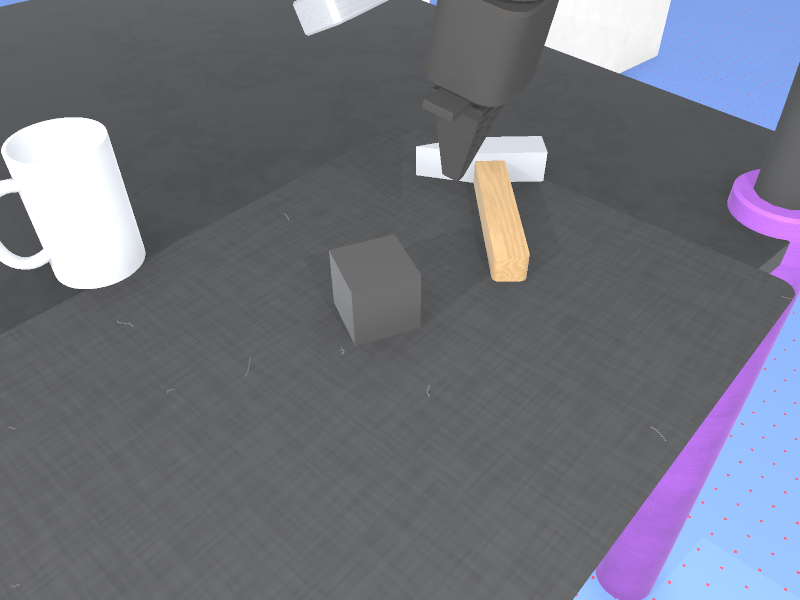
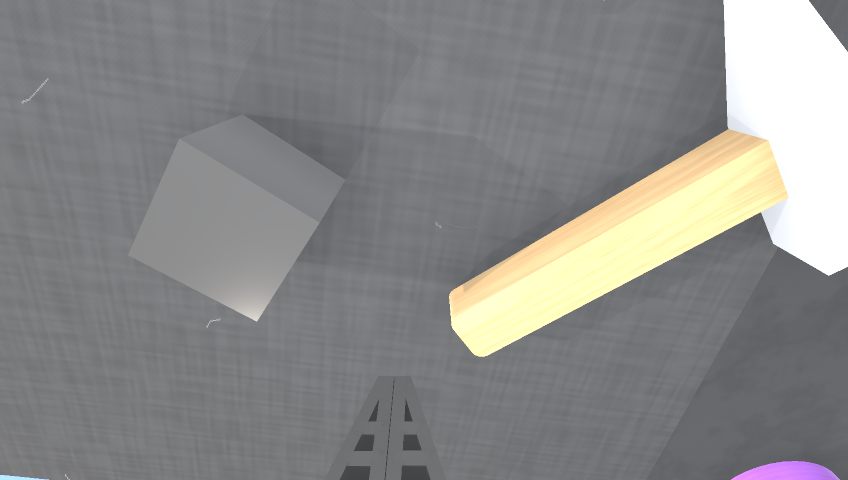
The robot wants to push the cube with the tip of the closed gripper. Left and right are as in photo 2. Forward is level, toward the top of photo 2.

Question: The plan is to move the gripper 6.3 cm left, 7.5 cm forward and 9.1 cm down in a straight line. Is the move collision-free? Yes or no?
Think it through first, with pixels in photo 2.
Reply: Path of the gripper's tip: [395, 389] to [251, 82]
Height above the table: 10.0 cm to 0.9 cm
After 6.8 cm, a finger hits the cube at [303, 221].
Answer: No
